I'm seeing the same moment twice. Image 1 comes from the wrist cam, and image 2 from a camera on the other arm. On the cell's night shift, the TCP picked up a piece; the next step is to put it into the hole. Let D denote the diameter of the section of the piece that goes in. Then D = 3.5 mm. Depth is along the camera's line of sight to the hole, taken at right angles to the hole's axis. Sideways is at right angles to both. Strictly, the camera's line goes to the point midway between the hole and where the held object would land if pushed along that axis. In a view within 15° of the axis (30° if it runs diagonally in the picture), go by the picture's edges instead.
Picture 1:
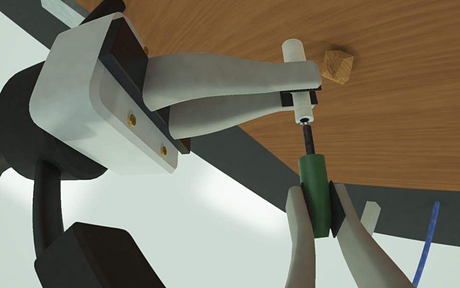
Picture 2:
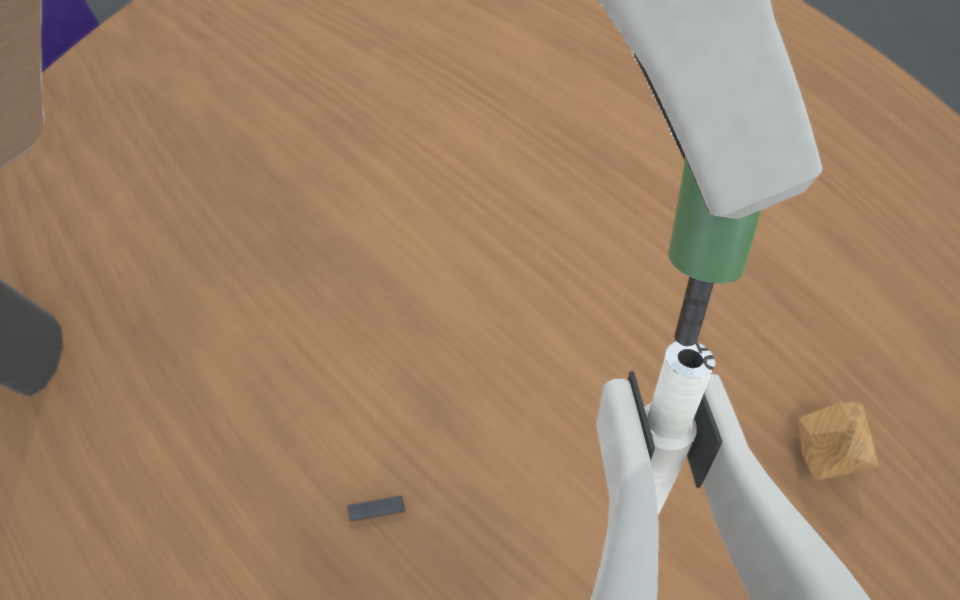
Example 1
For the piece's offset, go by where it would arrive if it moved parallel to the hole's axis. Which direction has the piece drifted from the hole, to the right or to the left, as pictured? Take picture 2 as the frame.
It has drifted to the left.
